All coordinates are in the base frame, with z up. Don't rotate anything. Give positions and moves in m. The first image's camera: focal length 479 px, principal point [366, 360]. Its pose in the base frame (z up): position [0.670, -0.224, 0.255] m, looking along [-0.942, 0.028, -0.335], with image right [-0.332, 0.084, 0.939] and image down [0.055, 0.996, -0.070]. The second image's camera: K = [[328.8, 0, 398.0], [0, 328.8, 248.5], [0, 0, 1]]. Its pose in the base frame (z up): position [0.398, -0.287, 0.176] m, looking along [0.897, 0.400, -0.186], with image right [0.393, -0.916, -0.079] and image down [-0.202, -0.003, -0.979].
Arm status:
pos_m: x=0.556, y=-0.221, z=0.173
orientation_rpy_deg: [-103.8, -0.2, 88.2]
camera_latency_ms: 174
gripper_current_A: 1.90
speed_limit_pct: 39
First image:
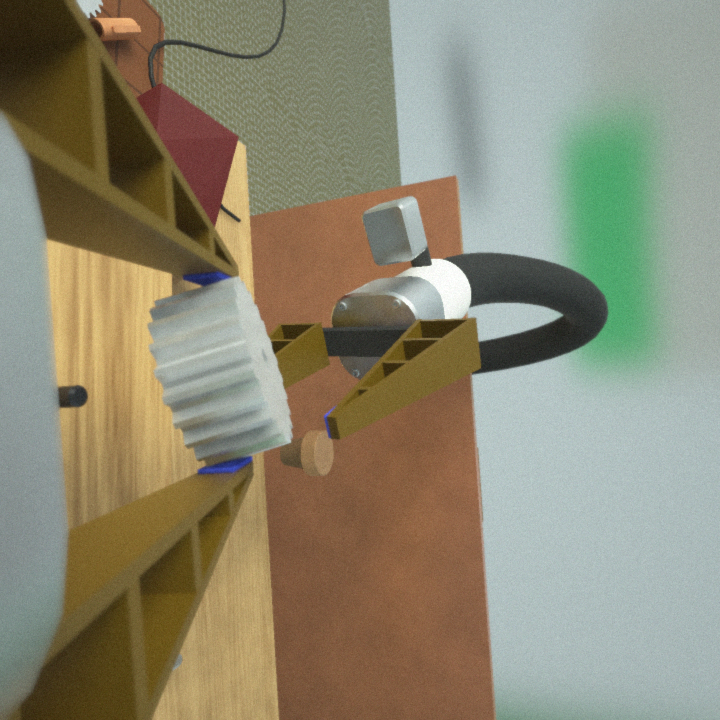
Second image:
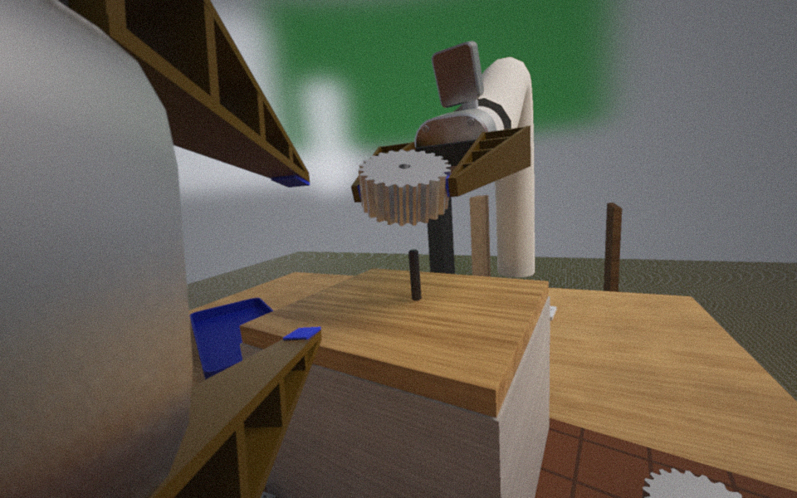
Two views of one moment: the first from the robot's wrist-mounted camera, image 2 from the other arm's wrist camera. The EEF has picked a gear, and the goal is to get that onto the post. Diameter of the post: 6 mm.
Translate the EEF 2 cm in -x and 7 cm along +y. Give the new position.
x=0.536, y=-0.151, z=0.173
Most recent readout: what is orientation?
[-103.8, -0.2, 88.2]
